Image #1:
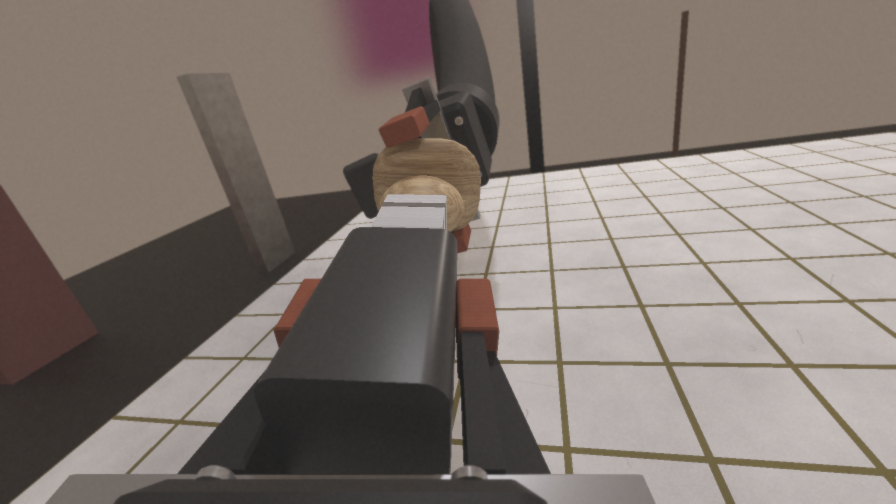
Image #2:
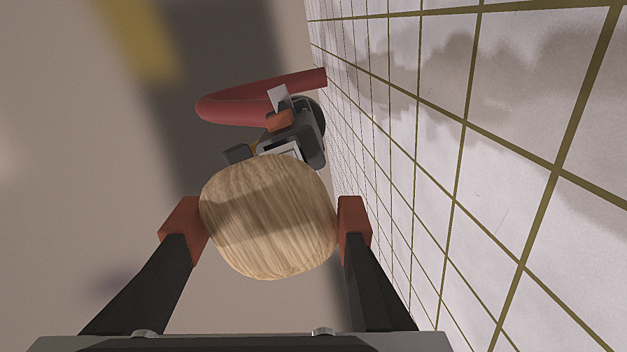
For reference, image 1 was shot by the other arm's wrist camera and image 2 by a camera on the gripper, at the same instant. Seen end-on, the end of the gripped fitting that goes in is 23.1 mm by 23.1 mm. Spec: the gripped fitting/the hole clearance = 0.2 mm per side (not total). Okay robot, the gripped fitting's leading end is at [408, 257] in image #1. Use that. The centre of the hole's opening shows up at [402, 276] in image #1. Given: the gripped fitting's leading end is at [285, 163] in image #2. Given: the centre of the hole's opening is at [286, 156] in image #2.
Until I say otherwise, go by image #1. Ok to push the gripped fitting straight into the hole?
Yes. It's lined up and straight, so slide it straight in.
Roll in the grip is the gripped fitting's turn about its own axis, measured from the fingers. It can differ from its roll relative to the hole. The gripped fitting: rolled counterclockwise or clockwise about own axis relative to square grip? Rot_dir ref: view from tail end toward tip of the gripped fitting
counterclockwise
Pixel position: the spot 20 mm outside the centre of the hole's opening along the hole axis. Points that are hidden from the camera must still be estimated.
[411, 245]
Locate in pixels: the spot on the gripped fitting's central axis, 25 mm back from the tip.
[416, 225]
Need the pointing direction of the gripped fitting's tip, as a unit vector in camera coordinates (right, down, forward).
[-0.05, 0.49, -0.87]
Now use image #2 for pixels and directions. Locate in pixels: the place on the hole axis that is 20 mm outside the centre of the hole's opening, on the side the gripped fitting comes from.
[283, 167]
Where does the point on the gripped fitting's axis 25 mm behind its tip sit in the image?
[281, 178]
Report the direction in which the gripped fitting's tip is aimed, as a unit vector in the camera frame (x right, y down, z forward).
[-0.02, -0.38, 0.93]
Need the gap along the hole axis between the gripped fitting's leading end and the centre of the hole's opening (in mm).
11.6 mm
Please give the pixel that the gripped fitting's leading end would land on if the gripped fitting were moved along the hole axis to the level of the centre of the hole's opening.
[286, 157]
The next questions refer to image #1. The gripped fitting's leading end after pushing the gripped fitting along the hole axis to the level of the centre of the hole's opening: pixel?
[403, 276]
